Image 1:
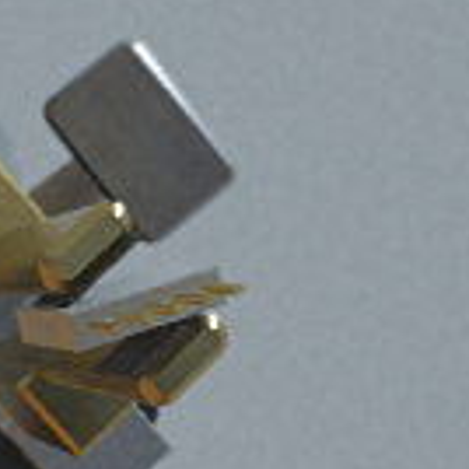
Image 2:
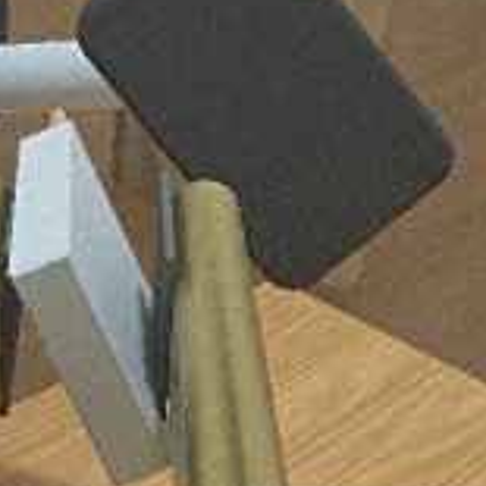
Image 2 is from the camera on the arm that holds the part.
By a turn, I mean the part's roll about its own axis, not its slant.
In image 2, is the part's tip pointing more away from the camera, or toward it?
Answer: away

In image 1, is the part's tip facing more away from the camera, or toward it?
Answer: toward

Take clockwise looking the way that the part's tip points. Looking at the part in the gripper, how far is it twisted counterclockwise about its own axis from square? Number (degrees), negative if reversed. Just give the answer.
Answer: 26
